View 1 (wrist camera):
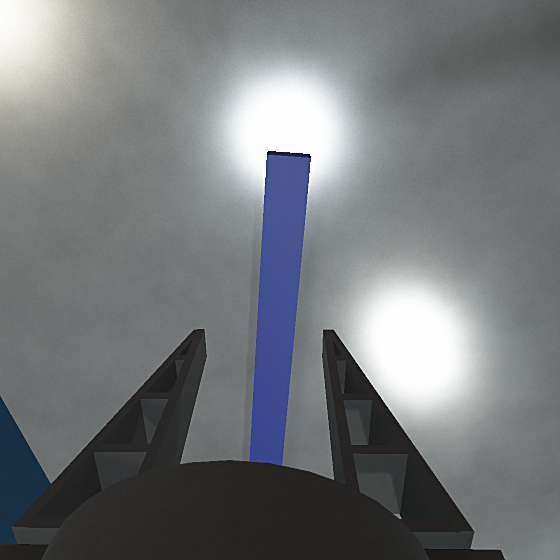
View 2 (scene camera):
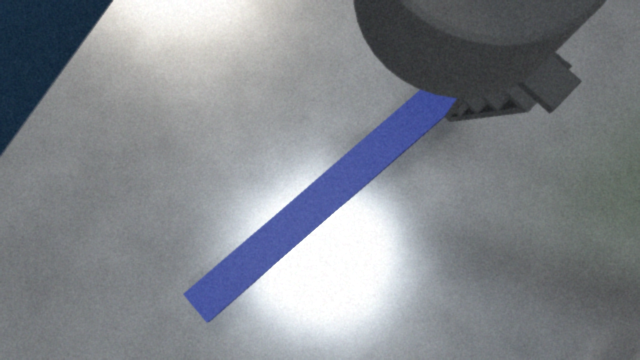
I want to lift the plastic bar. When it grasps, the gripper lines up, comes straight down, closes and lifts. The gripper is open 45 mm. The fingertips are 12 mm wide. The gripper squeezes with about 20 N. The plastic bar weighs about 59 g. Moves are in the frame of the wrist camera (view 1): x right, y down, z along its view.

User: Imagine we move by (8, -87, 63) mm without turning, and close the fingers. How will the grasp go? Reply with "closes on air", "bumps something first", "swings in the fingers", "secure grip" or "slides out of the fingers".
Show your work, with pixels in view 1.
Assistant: Open fingertips: (240, 159) and (327, 158)
Their height above the table: 9 mm
Way in: clear.
The fingers overlap it by 4 mm from their tips.
Width at the pads: 22 mm
Once gripped, the pads press on it head-on.
Weight: about 59 g
Center of mass: (274, 340), 110 mm horizontally from the middle of where it's gripped
The pads can hold that.
Answer: secure grip
